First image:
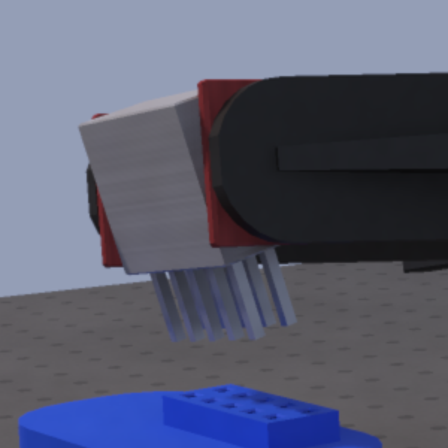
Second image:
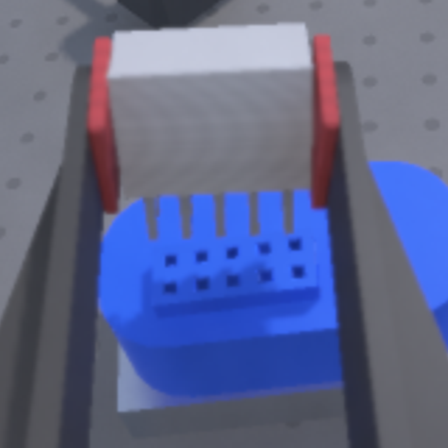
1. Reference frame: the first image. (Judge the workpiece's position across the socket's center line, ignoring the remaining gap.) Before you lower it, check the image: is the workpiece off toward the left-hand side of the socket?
Yes

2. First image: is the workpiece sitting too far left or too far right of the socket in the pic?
too far left

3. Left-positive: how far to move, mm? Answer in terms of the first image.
-1.5 mm

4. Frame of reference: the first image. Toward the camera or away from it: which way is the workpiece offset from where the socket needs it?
Toward

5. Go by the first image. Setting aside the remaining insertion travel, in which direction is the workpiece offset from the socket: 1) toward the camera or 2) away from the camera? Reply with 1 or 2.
1

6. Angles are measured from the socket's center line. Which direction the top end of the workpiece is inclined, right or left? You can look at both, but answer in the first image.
It is inclined to the left.

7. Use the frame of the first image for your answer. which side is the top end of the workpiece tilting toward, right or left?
left
